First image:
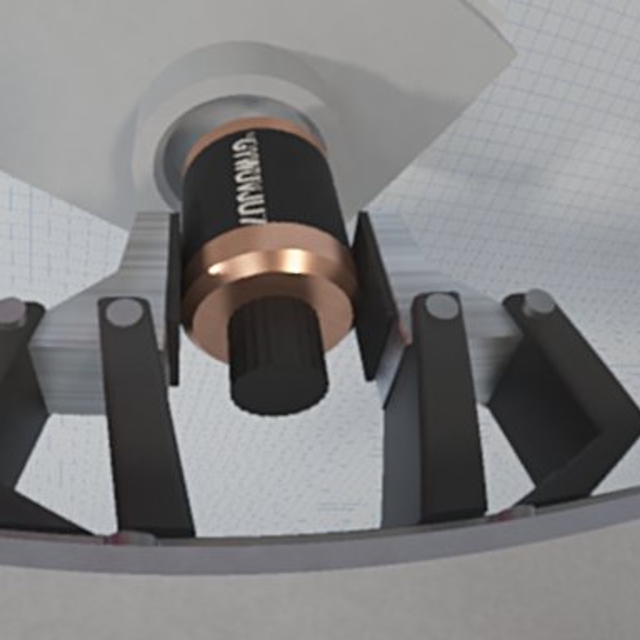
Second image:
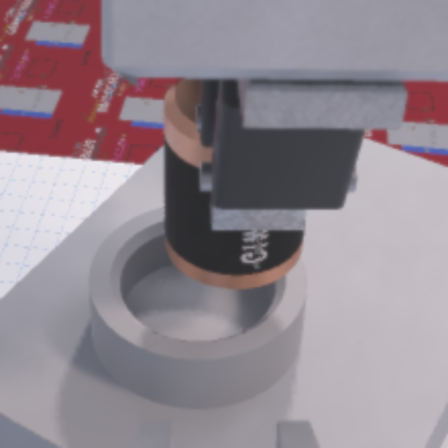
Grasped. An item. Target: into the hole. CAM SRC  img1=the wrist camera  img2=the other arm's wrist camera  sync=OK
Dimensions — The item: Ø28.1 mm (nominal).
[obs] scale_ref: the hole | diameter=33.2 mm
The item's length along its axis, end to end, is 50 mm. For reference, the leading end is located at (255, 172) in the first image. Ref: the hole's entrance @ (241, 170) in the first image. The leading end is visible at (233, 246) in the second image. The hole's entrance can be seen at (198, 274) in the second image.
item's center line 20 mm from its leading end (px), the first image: (264, 244)
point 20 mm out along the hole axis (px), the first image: (247, 235)
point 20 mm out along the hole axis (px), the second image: (199, 202)
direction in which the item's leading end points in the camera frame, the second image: [-0.02, 0.83, 0.56]
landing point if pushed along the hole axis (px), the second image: (231, 280)
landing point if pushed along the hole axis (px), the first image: (252, 143)
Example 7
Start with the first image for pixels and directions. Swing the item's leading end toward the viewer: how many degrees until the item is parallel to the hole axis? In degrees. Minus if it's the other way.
0
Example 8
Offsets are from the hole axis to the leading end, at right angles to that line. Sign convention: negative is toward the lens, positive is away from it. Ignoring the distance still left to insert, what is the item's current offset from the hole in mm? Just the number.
-6.7
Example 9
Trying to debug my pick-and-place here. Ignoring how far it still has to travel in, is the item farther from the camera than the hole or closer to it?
Closer
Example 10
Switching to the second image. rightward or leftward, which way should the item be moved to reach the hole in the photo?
leftward
